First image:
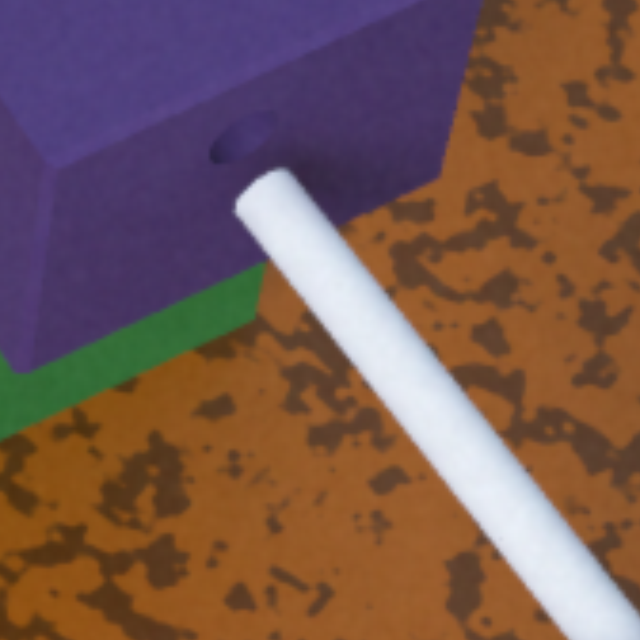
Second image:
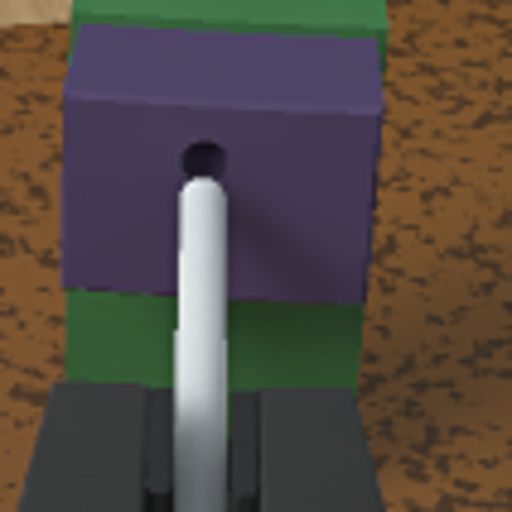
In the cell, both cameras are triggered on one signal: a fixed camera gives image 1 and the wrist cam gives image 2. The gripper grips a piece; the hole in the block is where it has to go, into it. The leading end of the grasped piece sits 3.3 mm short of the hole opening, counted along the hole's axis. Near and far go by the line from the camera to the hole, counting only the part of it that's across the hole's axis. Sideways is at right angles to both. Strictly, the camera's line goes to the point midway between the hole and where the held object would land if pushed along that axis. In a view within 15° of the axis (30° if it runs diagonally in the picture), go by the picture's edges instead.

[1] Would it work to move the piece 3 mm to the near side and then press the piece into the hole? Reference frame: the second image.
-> Not yet. Tilt the piece's tail end 2 degrees left, pivoting on its tip. Then make that move, and push it straight in.
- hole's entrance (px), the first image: (243, 137)
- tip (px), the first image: (263, 192)
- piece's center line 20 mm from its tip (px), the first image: (425, 399)
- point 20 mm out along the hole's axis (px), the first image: (395, 348)
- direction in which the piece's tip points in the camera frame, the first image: [-0.49, -0.76, 0.43]
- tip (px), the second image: (202, 195)
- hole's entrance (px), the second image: (204, 162)
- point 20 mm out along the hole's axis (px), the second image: (196, 251)
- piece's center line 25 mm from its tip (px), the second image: (201, 315)
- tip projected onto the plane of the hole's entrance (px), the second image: (203, 182)
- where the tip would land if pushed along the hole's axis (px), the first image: (238, 159)

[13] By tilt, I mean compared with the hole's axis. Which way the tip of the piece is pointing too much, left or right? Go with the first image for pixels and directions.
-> It points too much to the left.

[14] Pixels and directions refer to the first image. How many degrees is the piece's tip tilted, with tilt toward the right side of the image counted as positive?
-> -2°
